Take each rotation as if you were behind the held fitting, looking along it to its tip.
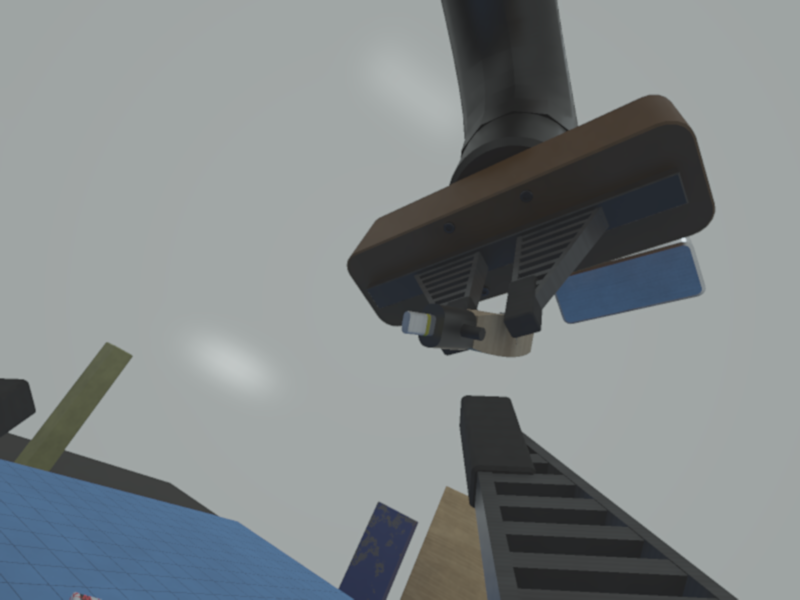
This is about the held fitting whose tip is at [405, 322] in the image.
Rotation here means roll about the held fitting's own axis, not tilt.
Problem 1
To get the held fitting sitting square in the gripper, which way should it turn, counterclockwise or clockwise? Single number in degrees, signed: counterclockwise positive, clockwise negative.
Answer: -25

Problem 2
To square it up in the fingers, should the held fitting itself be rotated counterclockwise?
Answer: no
